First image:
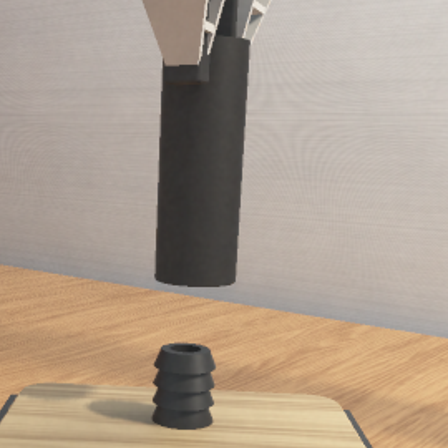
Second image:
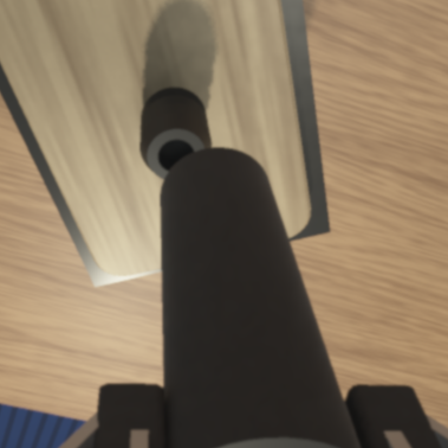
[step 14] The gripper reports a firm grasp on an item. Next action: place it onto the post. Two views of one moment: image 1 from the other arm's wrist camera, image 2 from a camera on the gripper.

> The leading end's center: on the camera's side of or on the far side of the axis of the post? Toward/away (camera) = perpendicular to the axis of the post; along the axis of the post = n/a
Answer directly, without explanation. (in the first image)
Far side

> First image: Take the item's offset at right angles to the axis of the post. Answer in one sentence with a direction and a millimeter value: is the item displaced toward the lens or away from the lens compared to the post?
It is displaced 5.9 mm away from the lens.

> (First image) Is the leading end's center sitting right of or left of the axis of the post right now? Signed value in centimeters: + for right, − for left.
0.14

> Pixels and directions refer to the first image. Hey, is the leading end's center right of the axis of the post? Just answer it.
Yes
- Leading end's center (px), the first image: (194,280)
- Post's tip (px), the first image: (185,348)
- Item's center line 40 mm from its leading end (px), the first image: (203,101)
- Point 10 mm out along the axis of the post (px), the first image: (187,306)
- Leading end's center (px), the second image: (214,196)
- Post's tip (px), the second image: (176,156)
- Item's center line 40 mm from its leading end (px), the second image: (247,386)
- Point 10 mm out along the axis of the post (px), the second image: (178,182)
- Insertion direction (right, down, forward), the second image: [0.01, -0.61, 0.79]
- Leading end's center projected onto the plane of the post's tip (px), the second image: (207,155)
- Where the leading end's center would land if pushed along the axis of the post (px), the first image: (191,342)
